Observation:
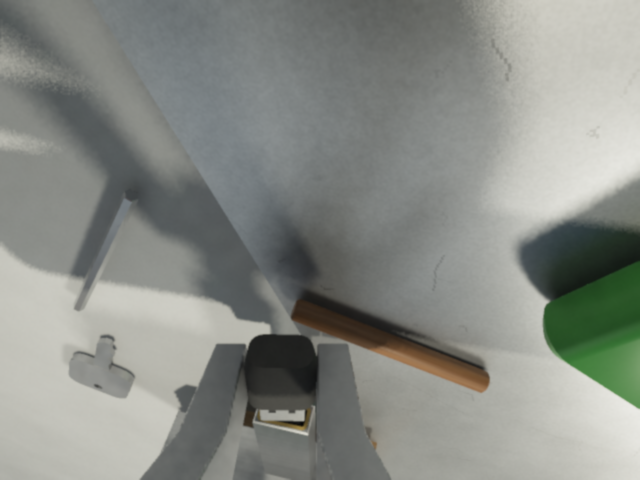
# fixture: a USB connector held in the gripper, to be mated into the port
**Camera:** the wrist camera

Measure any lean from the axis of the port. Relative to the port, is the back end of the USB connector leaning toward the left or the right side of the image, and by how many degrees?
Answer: Toward the right side, 2 degrees

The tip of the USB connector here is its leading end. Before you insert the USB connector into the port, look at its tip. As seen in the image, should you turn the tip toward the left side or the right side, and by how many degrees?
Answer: The right side, 2 degrees

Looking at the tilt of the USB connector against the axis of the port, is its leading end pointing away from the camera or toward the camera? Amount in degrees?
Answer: Toward, 1°

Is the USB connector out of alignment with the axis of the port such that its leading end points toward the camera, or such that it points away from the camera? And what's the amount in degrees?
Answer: Toward, 1°

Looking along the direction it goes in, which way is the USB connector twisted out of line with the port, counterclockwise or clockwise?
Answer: It's twisted 13° counterclockwise out of line.

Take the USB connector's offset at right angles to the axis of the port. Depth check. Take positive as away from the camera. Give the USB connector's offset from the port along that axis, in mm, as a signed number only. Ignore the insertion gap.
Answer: -1

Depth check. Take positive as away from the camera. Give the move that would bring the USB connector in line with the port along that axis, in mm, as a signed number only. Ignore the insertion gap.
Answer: +1
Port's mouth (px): [284, 413]
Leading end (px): [282, 413]
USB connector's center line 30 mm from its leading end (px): [280, 356]
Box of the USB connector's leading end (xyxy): [260, 404, 304, 421]
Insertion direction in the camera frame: [0.00, 0.68, 0.74]
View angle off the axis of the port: 23°
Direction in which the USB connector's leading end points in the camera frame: [-0.04, 0.70, 0.72]
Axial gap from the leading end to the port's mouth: 3 mm
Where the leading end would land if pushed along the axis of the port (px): [283, 416]
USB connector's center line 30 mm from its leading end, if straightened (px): [275, 359]
